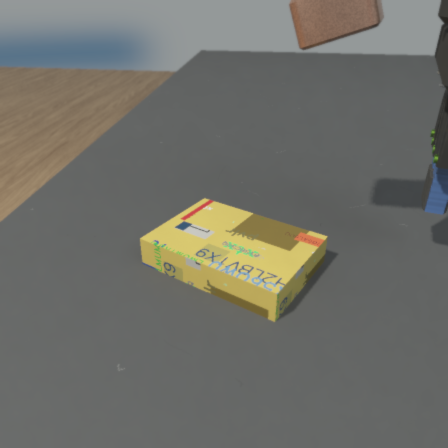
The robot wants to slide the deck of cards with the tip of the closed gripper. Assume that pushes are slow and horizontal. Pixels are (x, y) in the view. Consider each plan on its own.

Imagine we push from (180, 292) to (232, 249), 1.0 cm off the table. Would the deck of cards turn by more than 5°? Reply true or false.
false

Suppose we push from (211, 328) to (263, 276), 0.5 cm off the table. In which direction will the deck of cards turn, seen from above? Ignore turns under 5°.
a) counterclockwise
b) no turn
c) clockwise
a

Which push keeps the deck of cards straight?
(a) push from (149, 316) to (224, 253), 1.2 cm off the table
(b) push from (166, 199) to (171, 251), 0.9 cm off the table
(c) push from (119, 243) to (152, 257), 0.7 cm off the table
(a)

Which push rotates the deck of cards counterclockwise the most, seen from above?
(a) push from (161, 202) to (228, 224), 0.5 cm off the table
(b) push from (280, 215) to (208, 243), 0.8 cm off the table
(b)

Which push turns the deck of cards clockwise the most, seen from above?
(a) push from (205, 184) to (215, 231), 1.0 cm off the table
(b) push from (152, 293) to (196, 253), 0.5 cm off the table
(b)
